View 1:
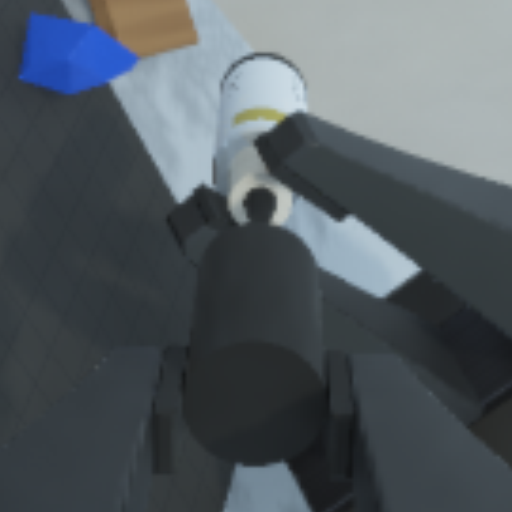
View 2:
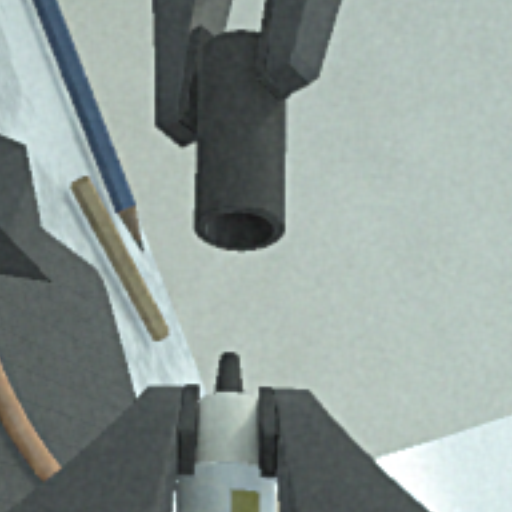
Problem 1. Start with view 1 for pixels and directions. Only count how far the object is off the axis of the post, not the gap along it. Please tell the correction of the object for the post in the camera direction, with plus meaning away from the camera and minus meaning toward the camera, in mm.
+2 mm
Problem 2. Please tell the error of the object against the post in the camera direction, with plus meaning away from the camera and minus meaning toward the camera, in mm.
-2 mm
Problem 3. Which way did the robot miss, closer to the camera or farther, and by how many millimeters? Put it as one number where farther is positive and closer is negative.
-2 mm
